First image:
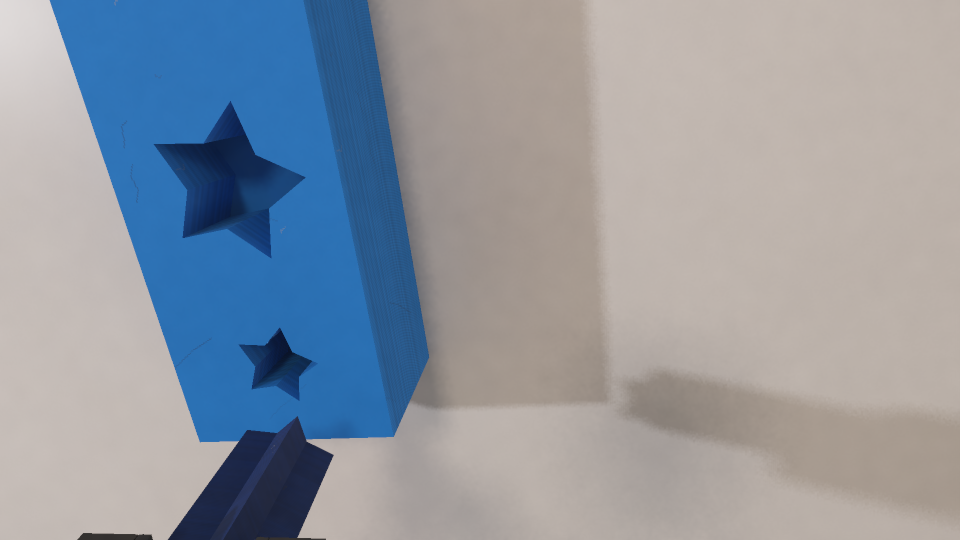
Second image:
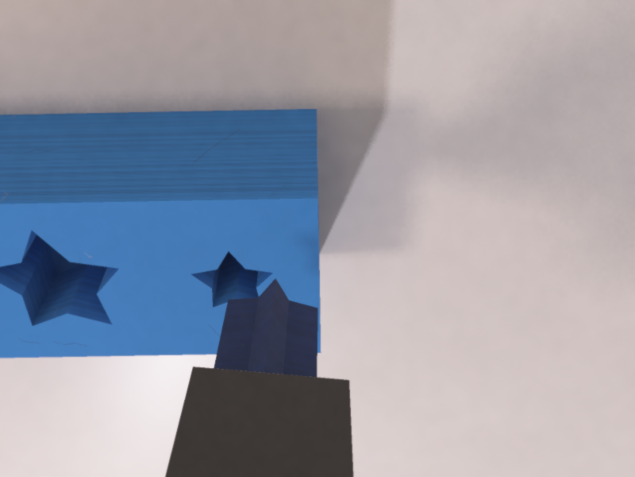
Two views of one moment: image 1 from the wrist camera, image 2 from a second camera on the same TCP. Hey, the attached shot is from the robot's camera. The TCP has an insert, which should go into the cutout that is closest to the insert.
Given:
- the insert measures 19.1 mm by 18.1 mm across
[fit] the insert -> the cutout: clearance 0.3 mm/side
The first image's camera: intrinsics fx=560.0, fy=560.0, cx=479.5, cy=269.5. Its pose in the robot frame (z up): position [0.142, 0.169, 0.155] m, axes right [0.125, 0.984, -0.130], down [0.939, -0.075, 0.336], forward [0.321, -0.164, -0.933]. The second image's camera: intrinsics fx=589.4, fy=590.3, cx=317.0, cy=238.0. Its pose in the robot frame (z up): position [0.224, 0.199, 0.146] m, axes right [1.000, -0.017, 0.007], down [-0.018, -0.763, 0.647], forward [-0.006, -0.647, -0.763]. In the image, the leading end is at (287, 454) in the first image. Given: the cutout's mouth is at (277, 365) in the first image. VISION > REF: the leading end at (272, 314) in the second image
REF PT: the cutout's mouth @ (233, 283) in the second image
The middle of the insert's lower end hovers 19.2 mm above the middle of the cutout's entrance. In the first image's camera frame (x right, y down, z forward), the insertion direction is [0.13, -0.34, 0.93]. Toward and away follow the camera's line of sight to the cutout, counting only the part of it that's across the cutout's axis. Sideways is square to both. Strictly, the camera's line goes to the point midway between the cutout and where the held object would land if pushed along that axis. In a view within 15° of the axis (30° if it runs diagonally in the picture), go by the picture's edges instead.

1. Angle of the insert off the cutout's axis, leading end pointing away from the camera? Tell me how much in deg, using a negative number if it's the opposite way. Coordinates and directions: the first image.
5

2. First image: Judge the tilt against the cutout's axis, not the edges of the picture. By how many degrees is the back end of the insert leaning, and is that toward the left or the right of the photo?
4°, toward the right.

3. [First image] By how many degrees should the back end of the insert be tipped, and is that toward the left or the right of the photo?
4°, toward the left.

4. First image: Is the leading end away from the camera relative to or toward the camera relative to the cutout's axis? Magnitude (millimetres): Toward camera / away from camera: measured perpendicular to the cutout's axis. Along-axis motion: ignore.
away, 1.2 mm

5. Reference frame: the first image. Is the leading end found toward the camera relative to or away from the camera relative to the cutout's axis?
away

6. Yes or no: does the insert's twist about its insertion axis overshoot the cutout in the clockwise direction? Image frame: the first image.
Yes

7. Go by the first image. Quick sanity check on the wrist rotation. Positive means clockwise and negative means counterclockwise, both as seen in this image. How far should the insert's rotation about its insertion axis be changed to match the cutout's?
-7°
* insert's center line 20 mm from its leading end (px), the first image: (249, 522)
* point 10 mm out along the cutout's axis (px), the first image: (256, 387)
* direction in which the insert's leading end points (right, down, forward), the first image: [0.03, -0.31, 0.95]
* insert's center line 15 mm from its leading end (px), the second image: (266, 366)
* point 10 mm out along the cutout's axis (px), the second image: (229, 312)
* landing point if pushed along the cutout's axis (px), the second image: (276, 254)
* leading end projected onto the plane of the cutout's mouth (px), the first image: (322, 404)
